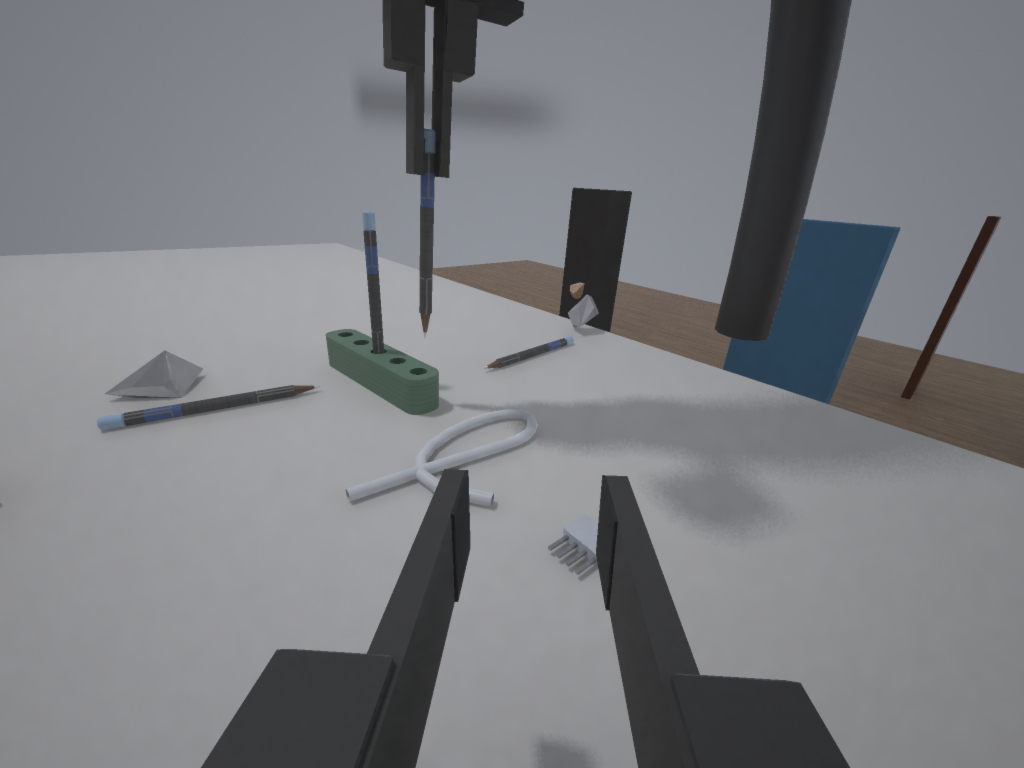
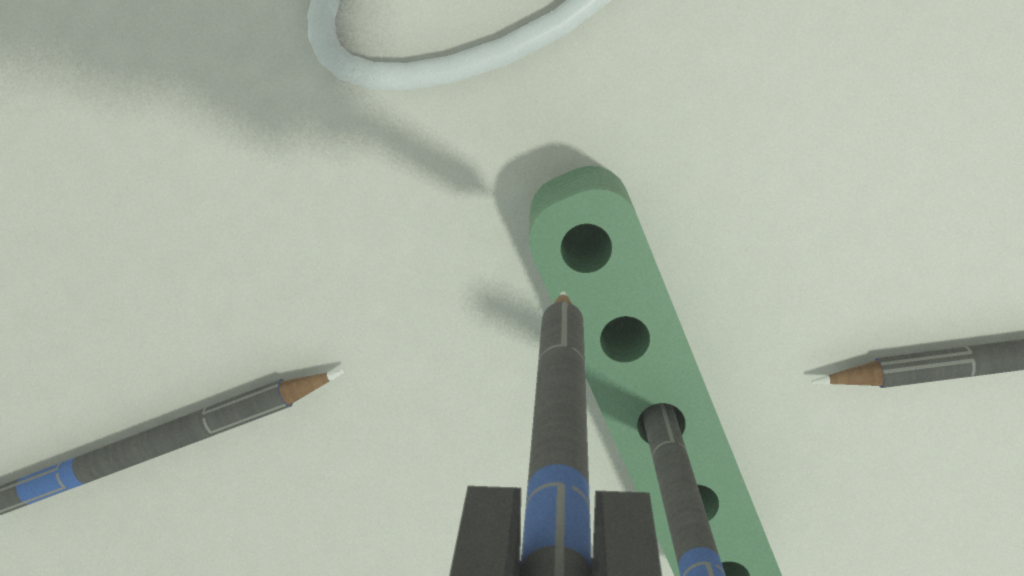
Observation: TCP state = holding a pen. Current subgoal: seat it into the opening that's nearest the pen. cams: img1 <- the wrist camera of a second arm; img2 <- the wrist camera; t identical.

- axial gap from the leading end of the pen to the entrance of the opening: 21 mm
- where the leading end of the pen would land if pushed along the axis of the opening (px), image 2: (560, 261)
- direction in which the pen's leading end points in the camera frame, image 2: [0.06, -0.31, 0.95]
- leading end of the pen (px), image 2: (563, 293)

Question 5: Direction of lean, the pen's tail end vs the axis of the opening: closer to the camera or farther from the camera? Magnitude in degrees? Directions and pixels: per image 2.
1° closer
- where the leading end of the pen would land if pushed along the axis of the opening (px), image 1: (425, 368)
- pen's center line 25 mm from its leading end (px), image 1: (425, 299)
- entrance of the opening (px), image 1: (418, 371)

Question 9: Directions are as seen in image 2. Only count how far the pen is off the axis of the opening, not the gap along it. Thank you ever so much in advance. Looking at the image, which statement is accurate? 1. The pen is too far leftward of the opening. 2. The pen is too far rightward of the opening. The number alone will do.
1

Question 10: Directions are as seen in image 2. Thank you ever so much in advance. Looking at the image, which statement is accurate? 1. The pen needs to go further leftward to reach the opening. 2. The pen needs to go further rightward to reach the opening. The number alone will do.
2
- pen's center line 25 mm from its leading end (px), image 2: (562, 337)
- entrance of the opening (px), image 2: (586, 248)

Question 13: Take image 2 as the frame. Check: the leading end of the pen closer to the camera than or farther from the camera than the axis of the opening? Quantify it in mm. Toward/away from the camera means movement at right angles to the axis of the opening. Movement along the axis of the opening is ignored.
2 mm farther

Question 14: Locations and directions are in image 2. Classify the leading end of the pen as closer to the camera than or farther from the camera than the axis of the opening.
farther
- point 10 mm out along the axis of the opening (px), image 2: (588, 262)
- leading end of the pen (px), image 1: (425, 338)

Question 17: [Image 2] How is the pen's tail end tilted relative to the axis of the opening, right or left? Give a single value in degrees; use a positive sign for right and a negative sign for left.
-2

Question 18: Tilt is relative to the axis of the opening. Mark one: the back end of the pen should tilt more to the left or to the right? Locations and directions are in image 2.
right
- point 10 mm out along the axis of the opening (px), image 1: (417, 356)

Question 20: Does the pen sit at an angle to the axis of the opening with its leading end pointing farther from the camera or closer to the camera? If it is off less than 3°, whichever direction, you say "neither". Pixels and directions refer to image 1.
neither

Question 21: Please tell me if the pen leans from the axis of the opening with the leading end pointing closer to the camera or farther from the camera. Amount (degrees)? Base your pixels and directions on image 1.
0°
